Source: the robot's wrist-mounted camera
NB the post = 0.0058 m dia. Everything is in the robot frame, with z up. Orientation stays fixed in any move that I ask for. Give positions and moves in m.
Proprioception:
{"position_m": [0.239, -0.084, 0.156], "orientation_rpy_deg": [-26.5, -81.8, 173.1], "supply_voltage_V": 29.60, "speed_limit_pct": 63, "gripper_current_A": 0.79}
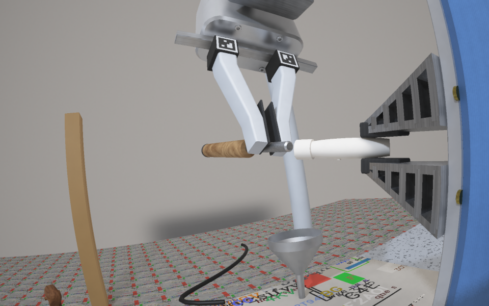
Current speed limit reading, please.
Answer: 63%
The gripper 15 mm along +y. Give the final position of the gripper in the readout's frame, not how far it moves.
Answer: [0.239, -0.069, 0.156]
